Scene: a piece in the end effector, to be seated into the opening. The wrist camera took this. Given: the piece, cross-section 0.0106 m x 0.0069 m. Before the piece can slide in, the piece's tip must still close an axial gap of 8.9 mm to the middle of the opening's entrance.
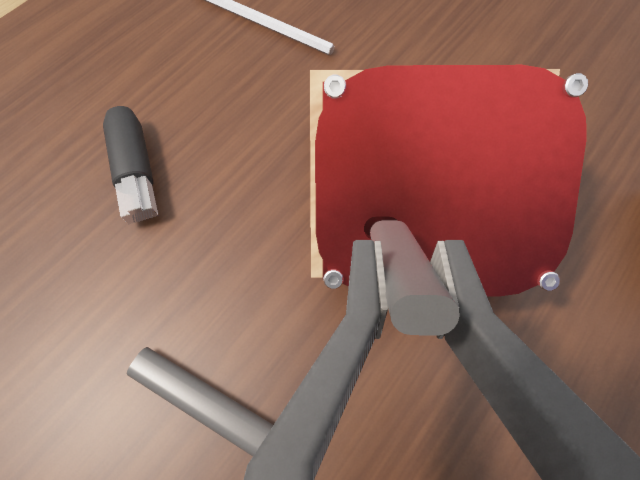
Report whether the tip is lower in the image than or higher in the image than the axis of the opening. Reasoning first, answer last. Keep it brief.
Tip at (389, 232), opening at (382, 228)
Gap along the axis ≈ 8.9 mm
Pushed straight in, it lands at (385, 226)
Its miss has a component of 2.3 px up in the image
Scale that way ≈ 3.3 px/mm
Offset = 2.3 / 3.3 = 0.7 mm
Final answer: higher

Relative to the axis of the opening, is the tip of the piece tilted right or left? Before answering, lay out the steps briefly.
Tip at (389, 232)
50 mm back along its center line: (423, 311)
If it were straight, that would be at (432, 301)
The difference has a component of 8.9 px left
At about 6.32 px/mm, that's 8.9 / 6.32 = 1.4 mm
Its back end leans asin(1.4 / 50) = 2° that way, so its tip points right
Final answer: right

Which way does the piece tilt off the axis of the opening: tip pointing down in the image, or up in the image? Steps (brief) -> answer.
Tip at (389, 232)
50 mm back along its center line: (423, 311)
If it were straight, that would be at (432, 301)
The difference has a component of 9.6 px down in the image
At about 5.88 px/mm, that's 9.6 / 5.88 = 1.6 mm
Its back end leans asin(1.6 / 50) = 2° that way, so its tip points up in the image
Final answer: up

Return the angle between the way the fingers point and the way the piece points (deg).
37

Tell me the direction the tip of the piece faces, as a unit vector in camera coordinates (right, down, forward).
[0.05, -0.27, 0.96]

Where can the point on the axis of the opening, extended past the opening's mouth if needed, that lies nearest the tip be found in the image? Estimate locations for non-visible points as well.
(386, 235)
